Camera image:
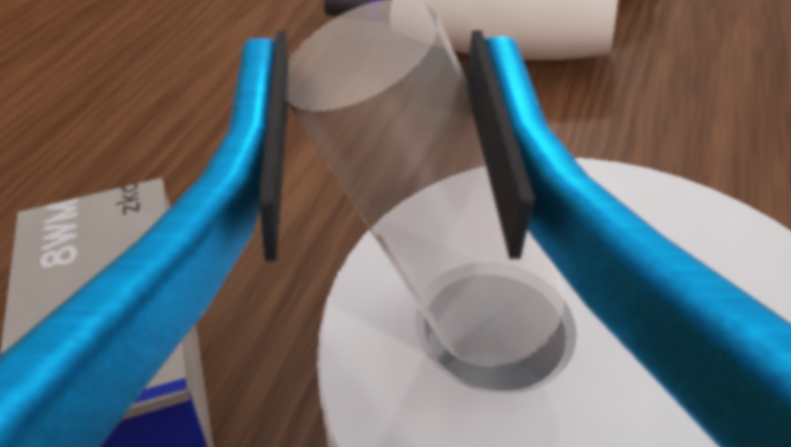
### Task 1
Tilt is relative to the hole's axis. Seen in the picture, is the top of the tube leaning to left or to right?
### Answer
left

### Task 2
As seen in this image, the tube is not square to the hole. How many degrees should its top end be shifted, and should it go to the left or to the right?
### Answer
20 degrees, to the right

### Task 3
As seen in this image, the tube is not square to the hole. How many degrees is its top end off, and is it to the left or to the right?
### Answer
20 degrees, to the left

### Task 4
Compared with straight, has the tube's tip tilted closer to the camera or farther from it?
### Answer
Farther from the camera.

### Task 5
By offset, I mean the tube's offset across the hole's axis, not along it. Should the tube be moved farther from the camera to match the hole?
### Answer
Yes
